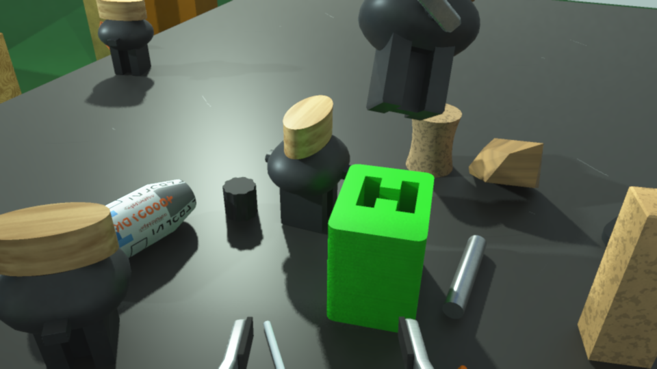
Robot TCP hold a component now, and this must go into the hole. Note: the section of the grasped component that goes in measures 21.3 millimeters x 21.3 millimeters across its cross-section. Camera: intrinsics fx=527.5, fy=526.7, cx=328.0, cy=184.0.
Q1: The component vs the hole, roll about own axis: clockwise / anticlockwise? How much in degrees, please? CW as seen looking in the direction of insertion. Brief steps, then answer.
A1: Across its leading end, its midline runs from (374, 106) to (430, 117)
Matched to the hole, that would run from (373, 108) to (432, 116)
So it's rolled about 20° anticlockwise
Final answer: Anticlockwise, 20°
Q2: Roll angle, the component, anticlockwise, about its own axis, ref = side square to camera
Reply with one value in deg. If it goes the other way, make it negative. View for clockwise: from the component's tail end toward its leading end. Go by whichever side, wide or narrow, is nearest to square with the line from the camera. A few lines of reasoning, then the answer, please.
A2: Across its leading end, its midline runs from (374, 106) to (430, 117)
Square to the camera, that would run from (373, 107) to (432, 116)
So it's rolled about 17° anticlockwise
Final answer: 17
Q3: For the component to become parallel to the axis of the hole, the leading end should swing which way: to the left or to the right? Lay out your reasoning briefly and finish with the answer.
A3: Leading end at (403, 112)
30 mm back along its center line: (417, 26)
If it were straight, that would be at (411, 24)
The difference has a component of 6.5 px to the right
At about 3.07 px/mm, that's 6.5 / 3.07 = 2.1 mm
Its tail end leans asin(2.1 / 30) = 4° that way, so its leading end points to the left
Final answer: Right
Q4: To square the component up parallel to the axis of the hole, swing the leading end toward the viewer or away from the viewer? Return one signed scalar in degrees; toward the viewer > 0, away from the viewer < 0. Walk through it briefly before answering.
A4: If it were straight, the component would be seen about 66° from end-on
It's seen about 100° from end-on
Its tail end leans 100 - 66 = 34° away from the viewer, so its leading end points toward the viewer
Final answer: -34
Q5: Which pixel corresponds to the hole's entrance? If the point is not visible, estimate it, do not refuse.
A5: (388, 193)
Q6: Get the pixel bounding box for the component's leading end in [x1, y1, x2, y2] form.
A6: [369, 102, 439, 120]
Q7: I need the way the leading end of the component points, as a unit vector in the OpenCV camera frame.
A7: [-0.17, 0.99, -0.02]
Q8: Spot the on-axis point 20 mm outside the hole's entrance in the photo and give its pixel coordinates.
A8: (392, 147)
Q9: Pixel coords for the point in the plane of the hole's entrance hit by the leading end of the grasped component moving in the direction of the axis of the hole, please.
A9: (395, 194)
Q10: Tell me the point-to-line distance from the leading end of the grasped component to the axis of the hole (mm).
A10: 2.4 mm
